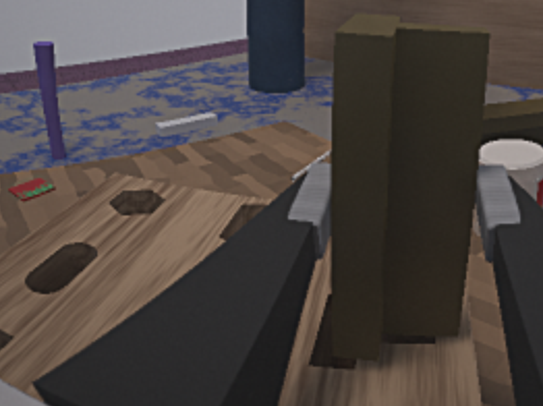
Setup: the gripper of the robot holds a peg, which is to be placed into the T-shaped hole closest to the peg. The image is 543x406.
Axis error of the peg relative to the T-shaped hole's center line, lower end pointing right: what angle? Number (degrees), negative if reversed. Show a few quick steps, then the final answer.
Lower end at [399, 324]
50 mm back along its center line: [406, 204]
If it were straight, that would be at [396, 205]
The difference has a component of 10.6 px right
At about 3.42 px/mm, that's 10.6 / 3.42 = 3.1 mm
Its top leans asin(3.1 / 50) = 4° that way, so its lower end points left
Answer: -4
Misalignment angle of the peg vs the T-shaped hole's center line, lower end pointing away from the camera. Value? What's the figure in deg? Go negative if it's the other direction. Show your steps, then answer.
Lower end at [399, 324]
50 mm back along its center line: [406, 204]
If it were straight, that would be at [396, 205]
The difference has a component of 1.0 px away from the camera
At about 1.62 px/mm, that's 1.0 / 1.62 = 0.6 mm
Its top leans asin(0.6 / 50) = 1° that way, so its lower end points towards the camera
Answer: -1
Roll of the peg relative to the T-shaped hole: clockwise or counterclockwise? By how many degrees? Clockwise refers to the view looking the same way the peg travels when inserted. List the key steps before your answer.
Across its lower end, its midline runs from [341, 319] to [457, 326]
Matched to the T-shaped hole, that would run from [341, 319] to [457, 326]
So it's rolled about 0°
Answer: 0°
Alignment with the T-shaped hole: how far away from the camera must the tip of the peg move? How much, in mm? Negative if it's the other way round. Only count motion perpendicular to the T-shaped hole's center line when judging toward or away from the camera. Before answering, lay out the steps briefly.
Lower end at [399, 324], T-shaped hole at [376, 331]
Gap along the axis ≈ 4.2 mm
Pushed straight in, it lands at [399, 332]
Its miss has a component of 1.5 px towards the camera
Scale that way ≈ 1.87 px/mm
Offset = 1.5 / 1.87 = 0.8 mm
Answer: 0.8
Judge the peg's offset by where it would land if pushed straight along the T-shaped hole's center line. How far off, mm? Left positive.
-7.7 mm
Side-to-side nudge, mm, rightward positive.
-7.7 mm
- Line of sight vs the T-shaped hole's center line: 46°
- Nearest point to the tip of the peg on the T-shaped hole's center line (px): [375, 323]
